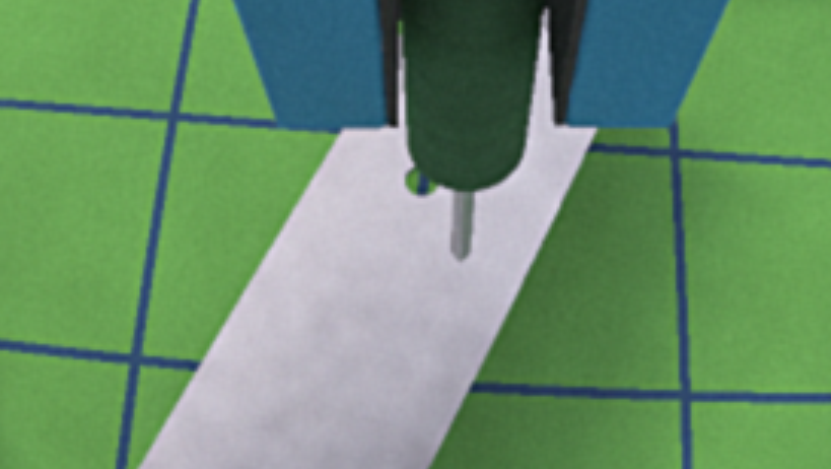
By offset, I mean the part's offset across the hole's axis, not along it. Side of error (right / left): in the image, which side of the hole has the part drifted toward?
Right

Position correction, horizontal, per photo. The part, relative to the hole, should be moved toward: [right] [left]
Left

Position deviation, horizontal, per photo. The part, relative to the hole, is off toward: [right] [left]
Right

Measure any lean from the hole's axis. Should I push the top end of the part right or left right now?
Right

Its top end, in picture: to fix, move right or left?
right

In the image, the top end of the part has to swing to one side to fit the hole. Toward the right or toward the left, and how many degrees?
Toward the right, 4°

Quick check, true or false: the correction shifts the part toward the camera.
False
